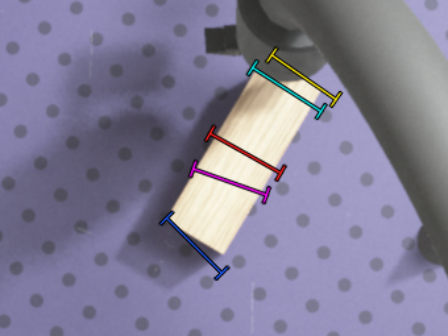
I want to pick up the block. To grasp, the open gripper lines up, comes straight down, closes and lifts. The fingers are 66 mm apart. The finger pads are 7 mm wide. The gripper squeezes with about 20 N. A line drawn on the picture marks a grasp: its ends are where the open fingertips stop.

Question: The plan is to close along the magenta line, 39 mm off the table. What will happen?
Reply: It's held firmly, and lifts cleanly.
